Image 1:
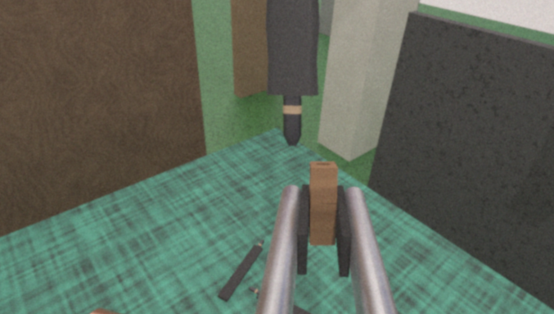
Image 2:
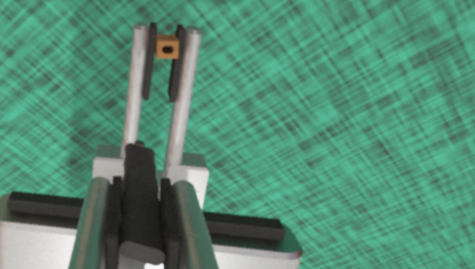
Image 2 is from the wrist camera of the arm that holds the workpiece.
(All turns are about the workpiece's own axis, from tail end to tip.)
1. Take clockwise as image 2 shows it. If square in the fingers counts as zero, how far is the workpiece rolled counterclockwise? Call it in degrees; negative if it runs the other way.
-15.6
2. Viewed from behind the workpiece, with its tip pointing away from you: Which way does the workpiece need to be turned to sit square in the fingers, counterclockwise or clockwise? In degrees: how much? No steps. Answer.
counterclockwise, 15.6 degrees
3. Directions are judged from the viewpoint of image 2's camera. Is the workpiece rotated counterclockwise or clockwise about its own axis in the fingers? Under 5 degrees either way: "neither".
clockwise
